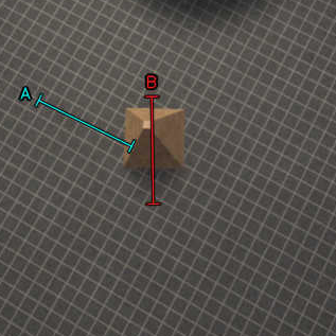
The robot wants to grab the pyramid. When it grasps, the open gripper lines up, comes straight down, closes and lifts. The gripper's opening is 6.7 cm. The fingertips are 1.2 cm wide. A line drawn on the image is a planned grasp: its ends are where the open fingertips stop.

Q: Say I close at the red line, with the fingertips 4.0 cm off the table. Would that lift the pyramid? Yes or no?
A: Yes
